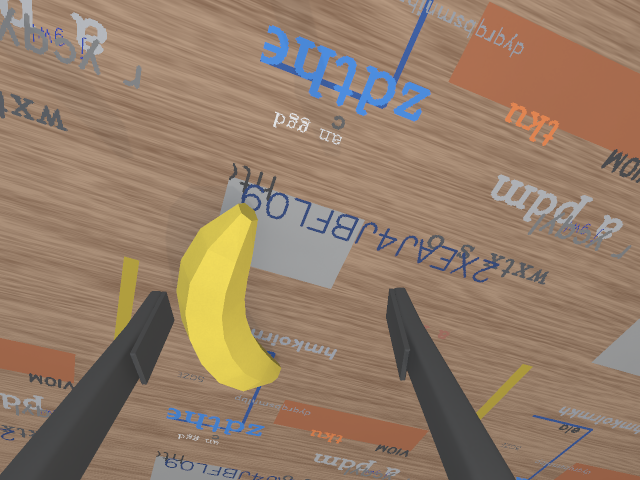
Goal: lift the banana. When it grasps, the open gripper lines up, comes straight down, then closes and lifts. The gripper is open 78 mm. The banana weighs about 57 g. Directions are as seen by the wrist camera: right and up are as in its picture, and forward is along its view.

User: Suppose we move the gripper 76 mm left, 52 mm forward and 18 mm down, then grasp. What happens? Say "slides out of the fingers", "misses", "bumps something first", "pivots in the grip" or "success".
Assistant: bumps something first

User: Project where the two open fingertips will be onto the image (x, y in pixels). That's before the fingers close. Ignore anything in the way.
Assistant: [59, 324] and [216, 321]

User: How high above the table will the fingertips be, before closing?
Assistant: 16 mm
